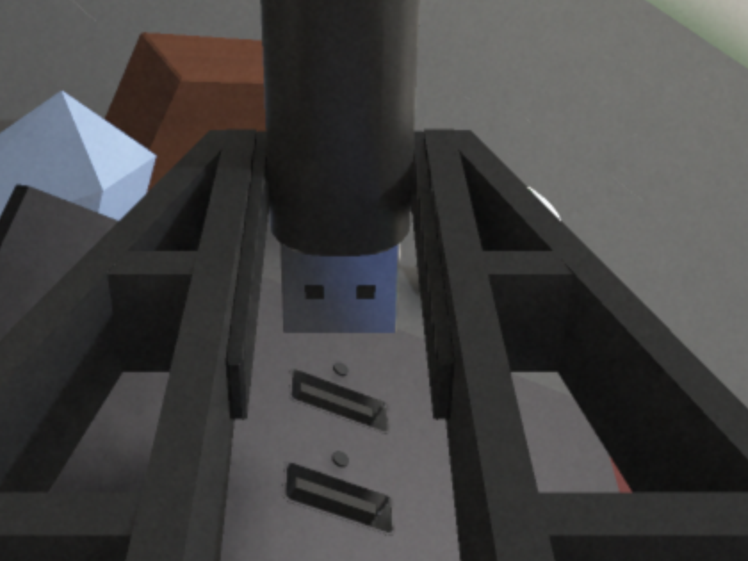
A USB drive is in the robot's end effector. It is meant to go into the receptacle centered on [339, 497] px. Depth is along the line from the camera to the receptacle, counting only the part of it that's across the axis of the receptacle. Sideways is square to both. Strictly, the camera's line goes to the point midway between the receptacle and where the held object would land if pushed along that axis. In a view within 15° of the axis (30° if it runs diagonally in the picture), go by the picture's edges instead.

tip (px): [340, 321]
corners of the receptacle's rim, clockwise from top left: [287, 461], [390, 497], [392, 534], [285, 498]
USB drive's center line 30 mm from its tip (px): [340, 66]
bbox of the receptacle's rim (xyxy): [285, 461, 392, 534]
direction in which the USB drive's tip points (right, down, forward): [0.00, 0.85, 0.53]
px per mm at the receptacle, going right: 9.4
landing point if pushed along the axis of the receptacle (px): [282, 412]
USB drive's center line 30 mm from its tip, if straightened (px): [481, 96]
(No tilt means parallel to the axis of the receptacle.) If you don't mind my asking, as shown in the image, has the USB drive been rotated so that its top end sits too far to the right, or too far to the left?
Its top end sits 24° too far to the left.
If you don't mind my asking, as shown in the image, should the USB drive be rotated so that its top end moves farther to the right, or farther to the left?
Its top end should move 24° farther to the right.
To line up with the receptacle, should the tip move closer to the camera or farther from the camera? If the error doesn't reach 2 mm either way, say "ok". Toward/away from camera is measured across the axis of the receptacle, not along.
closer
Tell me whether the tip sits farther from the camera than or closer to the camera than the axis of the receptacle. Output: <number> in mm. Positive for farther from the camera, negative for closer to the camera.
6.1
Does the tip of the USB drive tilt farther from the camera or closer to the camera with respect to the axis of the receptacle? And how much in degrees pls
farther, 11°
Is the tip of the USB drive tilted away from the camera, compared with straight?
Yes
